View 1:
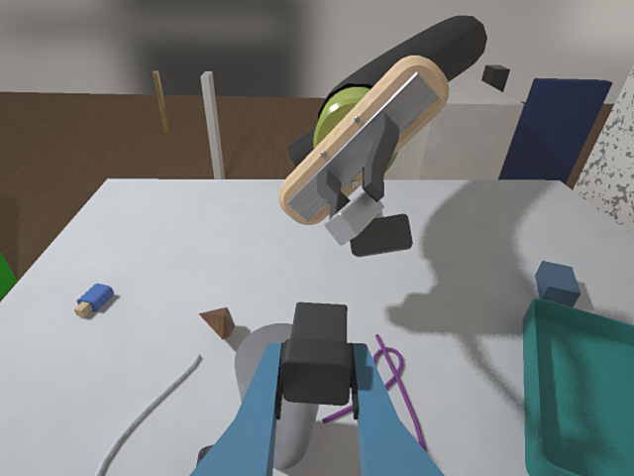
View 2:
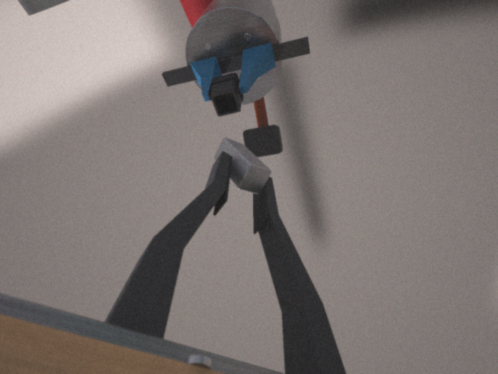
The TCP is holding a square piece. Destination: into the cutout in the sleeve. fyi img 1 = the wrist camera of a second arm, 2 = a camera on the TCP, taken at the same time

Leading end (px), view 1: [340, 230]
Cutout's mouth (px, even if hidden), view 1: [321, 320]
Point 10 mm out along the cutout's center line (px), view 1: [323, 299]
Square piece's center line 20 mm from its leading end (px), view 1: [359, 212]
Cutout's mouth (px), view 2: [225, 103]
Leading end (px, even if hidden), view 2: [228, 151]
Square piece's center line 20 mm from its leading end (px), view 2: [244, 168]
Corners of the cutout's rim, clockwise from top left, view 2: [212, 97], [232, 92], [238, 110], [219, 114]
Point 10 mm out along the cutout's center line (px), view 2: [225, 110]
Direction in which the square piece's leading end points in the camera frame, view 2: [-0.46, -0.49, 0.74]
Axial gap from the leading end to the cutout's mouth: 57.0 mm
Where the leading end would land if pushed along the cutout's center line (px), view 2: [232, 101]
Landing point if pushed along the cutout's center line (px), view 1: [335, 321]
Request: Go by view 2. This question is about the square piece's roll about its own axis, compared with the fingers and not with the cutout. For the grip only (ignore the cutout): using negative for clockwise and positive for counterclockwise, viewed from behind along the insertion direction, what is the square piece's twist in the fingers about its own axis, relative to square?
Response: 4.8°
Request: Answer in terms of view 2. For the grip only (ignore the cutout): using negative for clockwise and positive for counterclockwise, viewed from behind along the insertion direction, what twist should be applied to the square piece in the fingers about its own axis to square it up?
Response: -4.8°
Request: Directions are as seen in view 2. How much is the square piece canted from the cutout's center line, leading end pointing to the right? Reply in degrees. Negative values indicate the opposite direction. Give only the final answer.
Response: -25.1
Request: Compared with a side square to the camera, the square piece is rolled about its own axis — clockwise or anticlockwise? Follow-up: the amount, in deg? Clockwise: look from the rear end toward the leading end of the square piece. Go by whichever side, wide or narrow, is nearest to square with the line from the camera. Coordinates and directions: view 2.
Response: Anticlockwise, 23.7°
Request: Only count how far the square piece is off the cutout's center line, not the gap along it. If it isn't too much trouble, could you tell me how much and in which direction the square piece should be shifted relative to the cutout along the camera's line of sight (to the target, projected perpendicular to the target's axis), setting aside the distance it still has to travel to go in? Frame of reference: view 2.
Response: 2.2 mm away from the camera
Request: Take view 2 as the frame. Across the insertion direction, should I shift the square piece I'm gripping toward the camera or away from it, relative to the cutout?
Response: I should shift it away from the camera.
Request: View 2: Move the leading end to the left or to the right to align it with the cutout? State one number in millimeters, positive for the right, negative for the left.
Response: -4.3
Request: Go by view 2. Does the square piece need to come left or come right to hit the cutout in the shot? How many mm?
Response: Left, 4.3 mm
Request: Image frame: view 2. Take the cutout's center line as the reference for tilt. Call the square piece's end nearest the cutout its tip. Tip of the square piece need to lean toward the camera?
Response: Yes
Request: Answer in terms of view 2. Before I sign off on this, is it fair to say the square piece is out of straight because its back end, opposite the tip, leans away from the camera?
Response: No
